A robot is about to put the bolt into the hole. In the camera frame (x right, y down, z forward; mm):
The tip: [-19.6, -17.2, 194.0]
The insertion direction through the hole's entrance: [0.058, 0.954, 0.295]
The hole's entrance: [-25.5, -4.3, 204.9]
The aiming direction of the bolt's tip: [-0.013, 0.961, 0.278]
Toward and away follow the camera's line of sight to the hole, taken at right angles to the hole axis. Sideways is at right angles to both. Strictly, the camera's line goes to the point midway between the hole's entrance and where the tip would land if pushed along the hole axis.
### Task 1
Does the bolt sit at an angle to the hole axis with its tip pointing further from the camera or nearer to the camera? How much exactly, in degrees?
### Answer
Nearer, 0.5°

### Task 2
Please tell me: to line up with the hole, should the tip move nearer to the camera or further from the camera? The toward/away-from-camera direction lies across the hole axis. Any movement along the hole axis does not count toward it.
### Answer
Further

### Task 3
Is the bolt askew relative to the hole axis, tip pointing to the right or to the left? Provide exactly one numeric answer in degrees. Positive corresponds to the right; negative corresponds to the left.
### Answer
-4.2

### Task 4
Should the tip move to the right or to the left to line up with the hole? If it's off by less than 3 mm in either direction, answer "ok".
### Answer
Left
